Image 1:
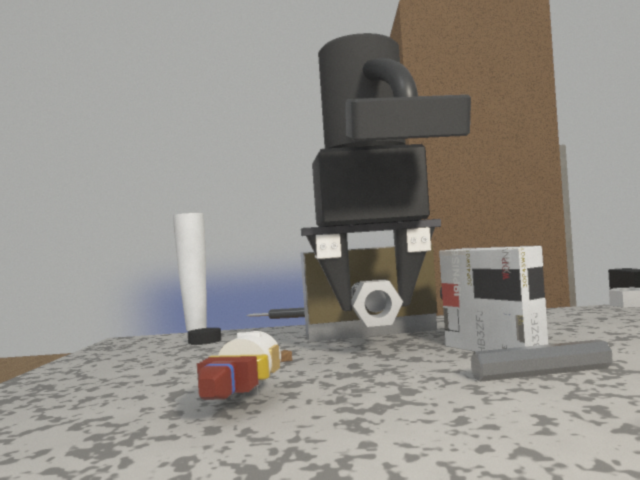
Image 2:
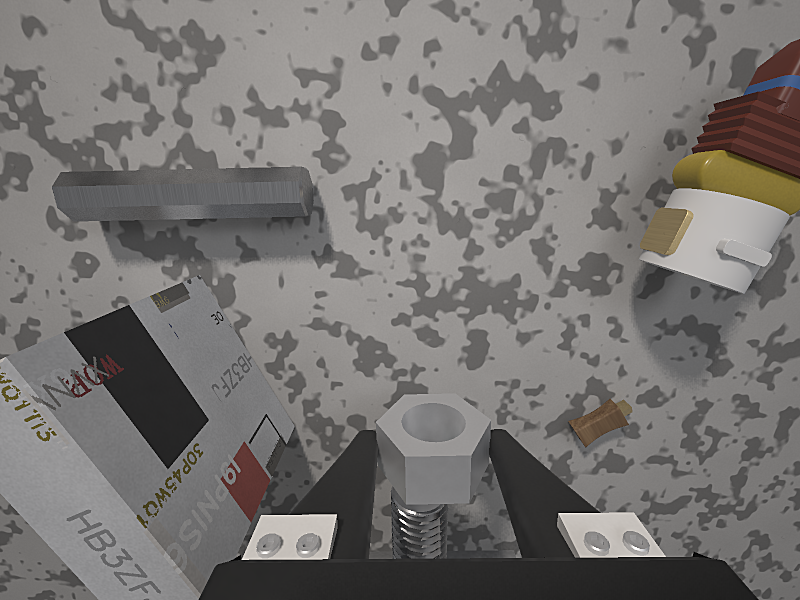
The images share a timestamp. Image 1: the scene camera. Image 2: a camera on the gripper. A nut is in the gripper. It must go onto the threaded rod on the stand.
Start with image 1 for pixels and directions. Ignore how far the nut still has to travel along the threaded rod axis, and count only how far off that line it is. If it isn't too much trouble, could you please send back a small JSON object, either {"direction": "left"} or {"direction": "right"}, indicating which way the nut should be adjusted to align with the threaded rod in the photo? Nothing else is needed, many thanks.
{"direction": "right"}

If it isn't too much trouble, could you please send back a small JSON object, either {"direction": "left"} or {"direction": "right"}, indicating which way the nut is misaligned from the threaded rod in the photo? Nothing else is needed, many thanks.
{"direction": "left"}
